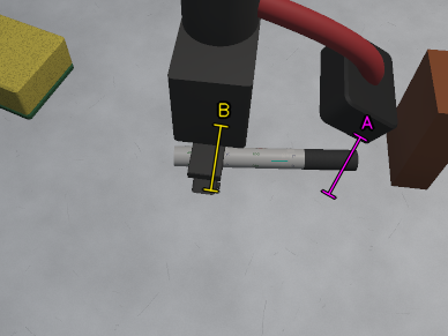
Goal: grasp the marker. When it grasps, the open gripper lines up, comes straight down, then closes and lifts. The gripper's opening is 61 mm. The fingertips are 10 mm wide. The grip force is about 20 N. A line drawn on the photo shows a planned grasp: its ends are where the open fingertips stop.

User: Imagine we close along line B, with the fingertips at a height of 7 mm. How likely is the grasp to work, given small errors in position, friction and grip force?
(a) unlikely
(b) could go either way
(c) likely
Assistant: c
